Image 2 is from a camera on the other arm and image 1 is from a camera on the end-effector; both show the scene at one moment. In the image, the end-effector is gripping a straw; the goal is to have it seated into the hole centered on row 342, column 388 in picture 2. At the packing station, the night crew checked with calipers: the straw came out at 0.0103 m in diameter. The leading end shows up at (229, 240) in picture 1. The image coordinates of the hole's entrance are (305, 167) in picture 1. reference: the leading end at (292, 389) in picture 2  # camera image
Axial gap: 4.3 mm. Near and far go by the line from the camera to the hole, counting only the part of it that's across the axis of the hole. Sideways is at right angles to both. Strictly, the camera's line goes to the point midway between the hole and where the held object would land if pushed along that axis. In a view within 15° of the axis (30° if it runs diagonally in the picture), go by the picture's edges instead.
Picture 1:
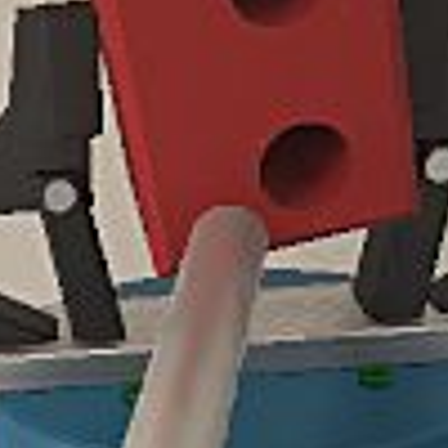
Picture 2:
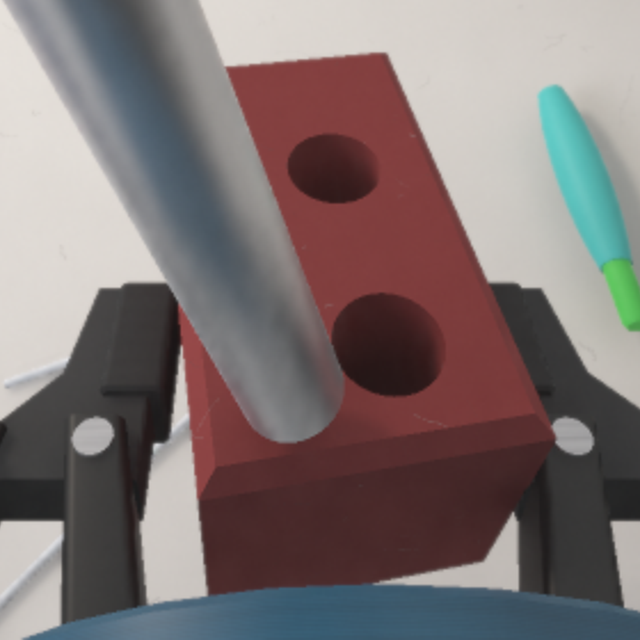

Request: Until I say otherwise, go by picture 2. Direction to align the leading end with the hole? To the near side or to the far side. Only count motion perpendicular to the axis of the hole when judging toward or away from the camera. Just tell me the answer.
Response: far side

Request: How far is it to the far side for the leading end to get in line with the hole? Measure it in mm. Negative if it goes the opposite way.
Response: +10

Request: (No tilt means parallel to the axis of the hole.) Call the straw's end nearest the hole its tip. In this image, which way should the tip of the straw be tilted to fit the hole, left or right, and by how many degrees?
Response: Left, 16 degrees
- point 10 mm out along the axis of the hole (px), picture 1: (321, 197)
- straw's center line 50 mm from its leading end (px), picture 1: (177, 433)
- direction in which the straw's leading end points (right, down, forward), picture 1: [0.28, -0.55, 0.79]
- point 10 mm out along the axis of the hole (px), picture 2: (400, 289)
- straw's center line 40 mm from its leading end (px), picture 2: (149, 89)
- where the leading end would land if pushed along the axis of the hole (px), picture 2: (290, 410)
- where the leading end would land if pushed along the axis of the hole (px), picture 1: (224, 227)

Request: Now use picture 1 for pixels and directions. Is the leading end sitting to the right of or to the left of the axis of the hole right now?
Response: left

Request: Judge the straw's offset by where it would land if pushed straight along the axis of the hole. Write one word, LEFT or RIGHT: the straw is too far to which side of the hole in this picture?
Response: LEFT
